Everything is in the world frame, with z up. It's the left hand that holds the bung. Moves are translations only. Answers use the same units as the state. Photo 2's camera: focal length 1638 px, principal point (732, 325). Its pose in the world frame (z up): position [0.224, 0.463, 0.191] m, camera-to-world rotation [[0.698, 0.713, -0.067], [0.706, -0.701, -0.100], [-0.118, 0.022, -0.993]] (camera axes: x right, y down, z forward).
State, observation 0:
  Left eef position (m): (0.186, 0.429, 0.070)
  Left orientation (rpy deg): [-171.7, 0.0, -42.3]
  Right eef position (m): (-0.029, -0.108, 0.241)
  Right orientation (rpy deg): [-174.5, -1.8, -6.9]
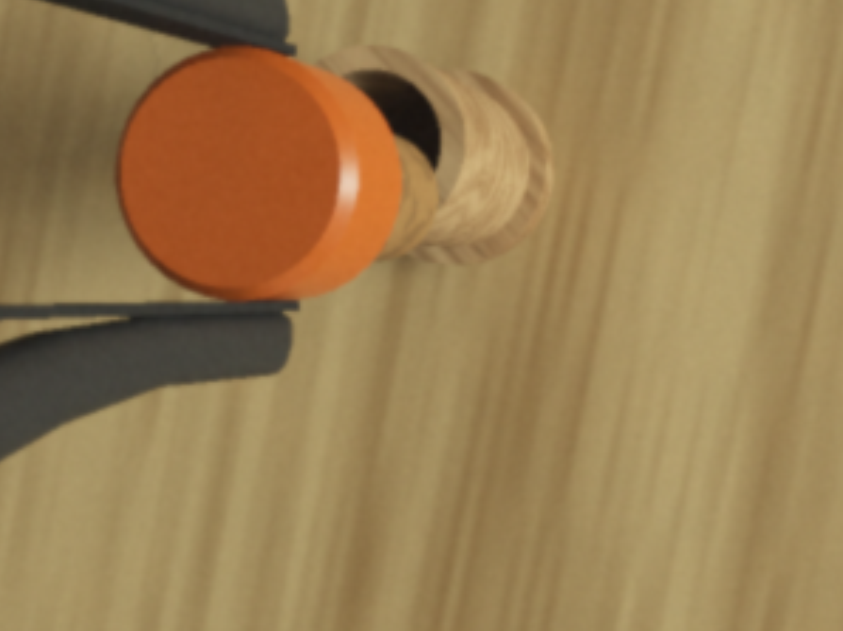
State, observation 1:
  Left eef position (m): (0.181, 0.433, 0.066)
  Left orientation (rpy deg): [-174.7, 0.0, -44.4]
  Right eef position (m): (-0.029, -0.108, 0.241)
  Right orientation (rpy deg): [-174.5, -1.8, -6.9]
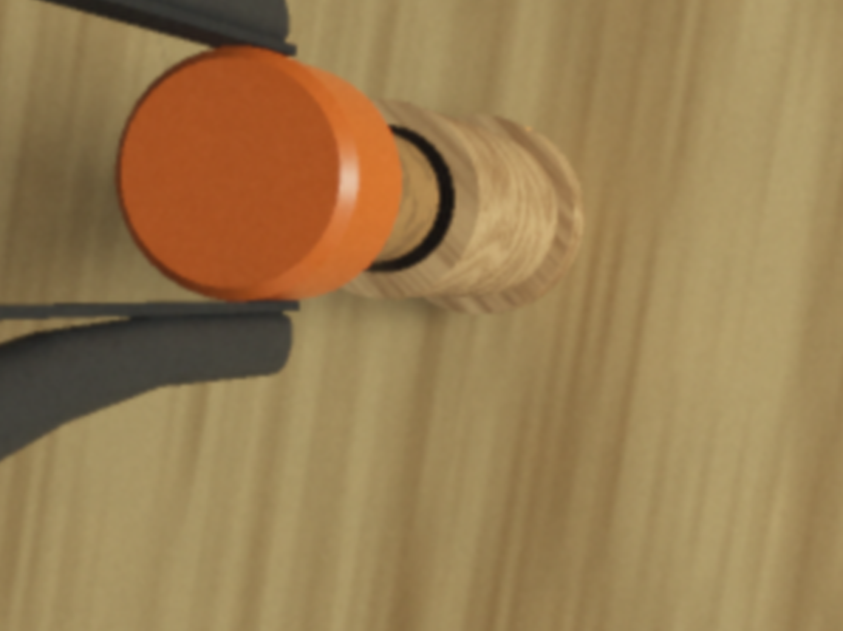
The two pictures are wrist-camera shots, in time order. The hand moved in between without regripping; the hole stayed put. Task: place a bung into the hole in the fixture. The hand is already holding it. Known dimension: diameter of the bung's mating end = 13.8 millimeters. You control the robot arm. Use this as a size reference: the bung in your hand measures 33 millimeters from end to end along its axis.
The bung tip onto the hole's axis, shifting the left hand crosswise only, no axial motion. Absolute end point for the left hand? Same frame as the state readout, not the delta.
(0.181, 0.433, 0.066)
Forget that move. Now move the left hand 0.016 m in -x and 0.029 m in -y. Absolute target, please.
(0.165, 0.404, 0.066)
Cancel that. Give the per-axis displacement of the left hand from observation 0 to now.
(-0.005, 0.004, -0.004)
